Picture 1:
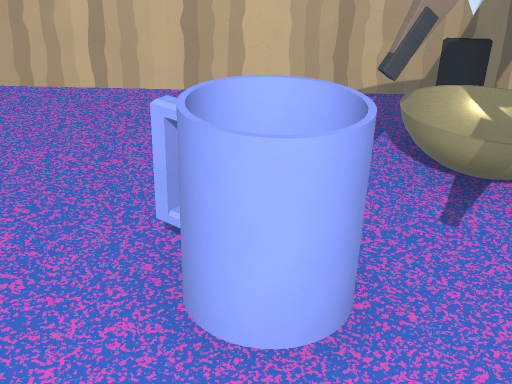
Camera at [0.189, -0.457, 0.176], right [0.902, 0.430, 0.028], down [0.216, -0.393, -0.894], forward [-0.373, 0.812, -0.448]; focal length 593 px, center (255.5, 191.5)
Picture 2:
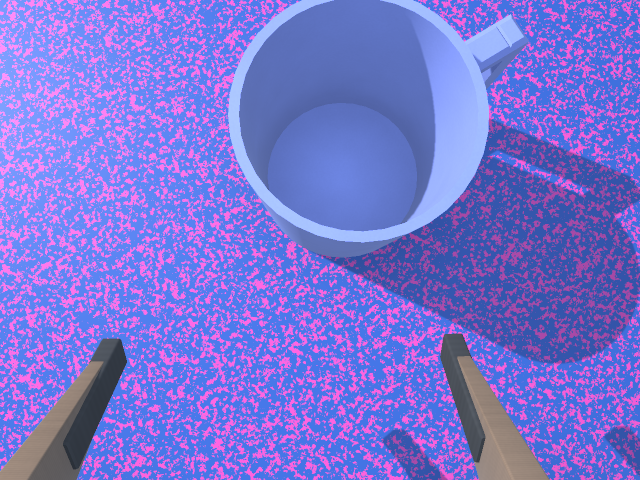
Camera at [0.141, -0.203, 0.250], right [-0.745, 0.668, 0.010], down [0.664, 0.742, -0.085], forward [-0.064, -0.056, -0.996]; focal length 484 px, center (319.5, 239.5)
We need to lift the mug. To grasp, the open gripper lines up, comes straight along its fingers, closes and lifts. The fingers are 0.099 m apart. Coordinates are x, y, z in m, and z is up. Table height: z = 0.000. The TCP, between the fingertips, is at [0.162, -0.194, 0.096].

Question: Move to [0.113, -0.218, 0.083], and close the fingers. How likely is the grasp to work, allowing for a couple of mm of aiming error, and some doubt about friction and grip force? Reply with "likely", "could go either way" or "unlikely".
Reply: could go either way

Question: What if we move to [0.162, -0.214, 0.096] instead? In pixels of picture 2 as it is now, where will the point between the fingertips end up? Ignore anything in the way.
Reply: [240, 298]

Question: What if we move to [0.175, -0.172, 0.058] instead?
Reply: [302, 399]

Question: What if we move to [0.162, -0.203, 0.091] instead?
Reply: [264, 322]

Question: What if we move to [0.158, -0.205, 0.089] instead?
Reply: [271, 312]

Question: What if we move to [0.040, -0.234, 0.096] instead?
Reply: [476, 8]

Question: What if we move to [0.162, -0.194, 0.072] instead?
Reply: [287, 338]

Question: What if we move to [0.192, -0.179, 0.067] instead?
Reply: [255, 422]
